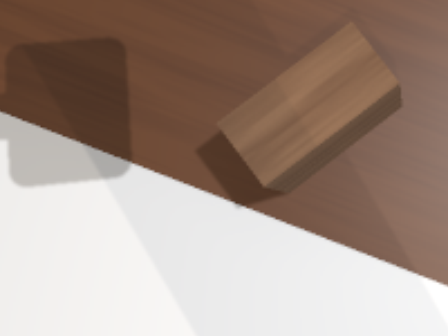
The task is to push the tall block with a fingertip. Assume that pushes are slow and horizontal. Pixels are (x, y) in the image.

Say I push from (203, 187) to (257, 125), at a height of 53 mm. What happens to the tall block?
It slides, and turns clockwise by about 20° (seen from above).
